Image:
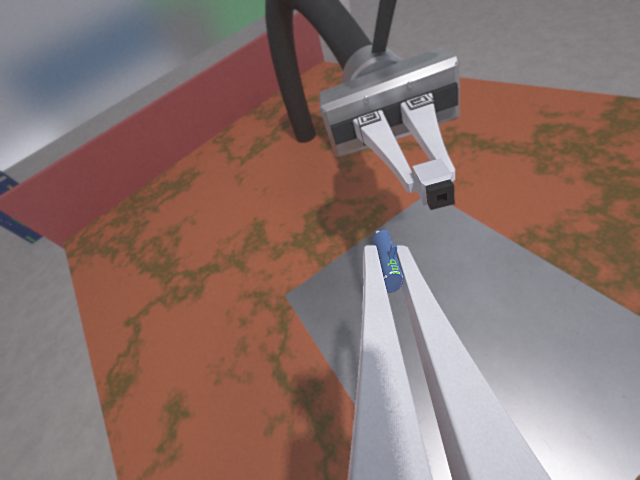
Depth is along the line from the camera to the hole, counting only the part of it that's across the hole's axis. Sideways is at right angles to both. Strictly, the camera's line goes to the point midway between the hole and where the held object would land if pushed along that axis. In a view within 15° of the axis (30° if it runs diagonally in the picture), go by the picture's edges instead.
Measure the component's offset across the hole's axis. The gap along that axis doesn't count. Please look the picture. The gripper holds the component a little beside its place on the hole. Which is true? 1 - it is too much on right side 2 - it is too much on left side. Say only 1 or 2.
2
